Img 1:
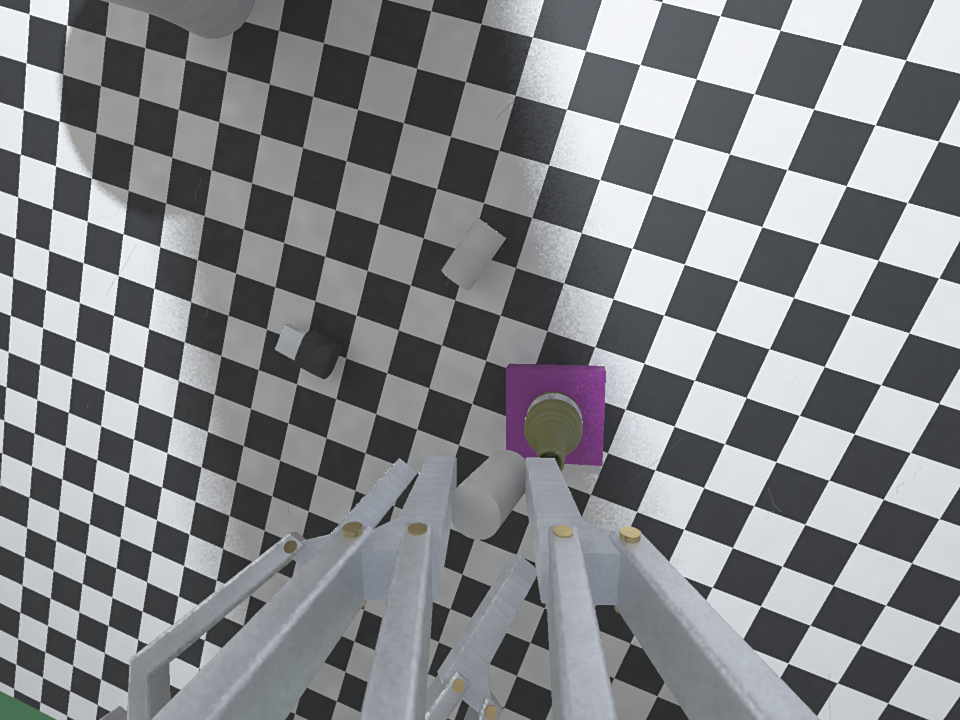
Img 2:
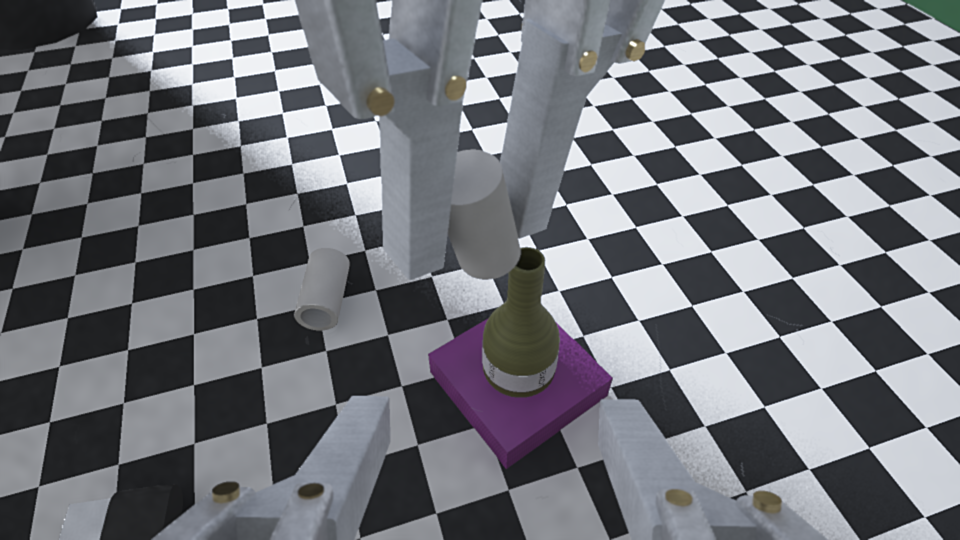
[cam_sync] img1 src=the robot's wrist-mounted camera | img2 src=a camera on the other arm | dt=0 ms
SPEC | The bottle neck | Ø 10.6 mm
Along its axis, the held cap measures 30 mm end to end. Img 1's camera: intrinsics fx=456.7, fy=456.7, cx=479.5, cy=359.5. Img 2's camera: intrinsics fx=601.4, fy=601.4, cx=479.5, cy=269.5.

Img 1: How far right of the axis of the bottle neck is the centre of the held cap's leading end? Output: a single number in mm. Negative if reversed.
-13.7

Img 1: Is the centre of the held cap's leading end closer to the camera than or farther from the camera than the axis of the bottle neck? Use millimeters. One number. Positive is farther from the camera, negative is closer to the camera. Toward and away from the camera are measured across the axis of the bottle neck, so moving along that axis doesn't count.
2.3

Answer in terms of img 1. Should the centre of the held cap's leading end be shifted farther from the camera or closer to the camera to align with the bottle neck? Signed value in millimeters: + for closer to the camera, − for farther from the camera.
2.3

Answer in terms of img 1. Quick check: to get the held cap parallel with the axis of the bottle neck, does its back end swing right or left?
Right
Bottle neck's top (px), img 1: [549, 463]
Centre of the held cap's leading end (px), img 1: [508, 472]
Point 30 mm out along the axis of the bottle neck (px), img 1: [546, 502]
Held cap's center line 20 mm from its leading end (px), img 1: [486, 497]
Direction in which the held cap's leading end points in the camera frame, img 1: [0.40, -0.16, 0.90]
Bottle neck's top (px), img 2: [527, 259]
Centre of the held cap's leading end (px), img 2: [489, 254]
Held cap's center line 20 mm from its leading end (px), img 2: [474, 205]
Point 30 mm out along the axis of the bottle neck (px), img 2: [533, 178]
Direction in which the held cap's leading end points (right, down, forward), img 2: [0.19, 0.56, 0.80]
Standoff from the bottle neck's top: 10.8 mm
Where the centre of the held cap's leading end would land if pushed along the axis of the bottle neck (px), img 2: [489, 280]
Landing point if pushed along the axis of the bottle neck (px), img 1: [512, 460]

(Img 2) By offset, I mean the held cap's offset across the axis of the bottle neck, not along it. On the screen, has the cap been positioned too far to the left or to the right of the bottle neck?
It has been positioned too far to the left.

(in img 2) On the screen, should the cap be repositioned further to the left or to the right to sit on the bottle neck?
It should be repositioned further to the right.
